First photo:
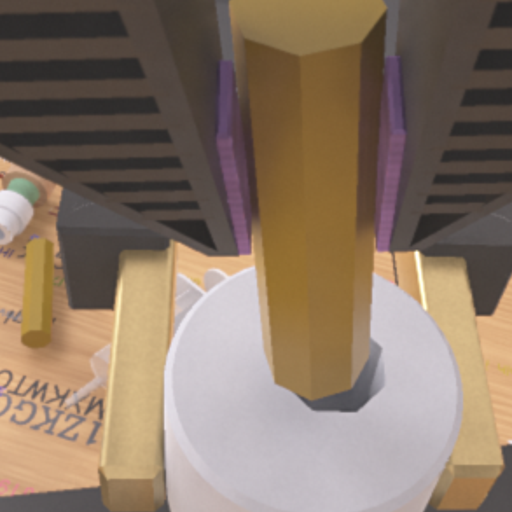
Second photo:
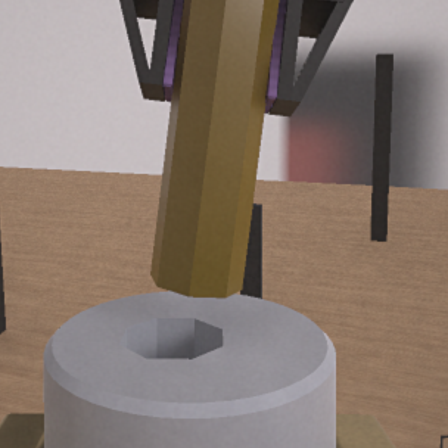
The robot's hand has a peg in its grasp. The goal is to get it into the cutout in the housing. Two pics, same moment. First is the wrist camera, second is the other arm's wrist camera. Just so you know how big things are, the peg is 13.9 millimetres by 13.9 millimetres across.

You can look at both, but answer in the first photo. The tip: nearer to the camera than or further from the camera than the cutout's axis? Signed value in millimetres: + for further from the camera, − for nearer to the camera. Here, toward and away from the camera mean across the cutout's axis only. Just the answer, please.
-4
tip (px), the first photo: (316,353)
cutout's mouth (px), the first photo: (333,364)
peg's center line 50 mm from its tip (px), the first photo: (309,89)
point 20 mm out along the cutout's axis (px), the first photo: (351,287)
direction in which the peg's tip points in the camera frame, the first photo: [0.02, 0.68, 0.73]
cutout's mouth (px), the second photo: (172,336)
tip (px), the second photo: (195,282)
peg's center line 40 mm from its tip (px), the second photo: (226,33)
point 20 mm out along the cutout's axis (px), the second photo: (172,208)
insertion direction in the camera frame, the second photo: [0.00, 1.00, 0.02]
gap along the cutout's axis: 8 mm
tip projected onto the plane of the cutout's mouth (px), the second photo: (195,329)
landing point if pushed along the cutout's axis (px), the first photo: (310,380)
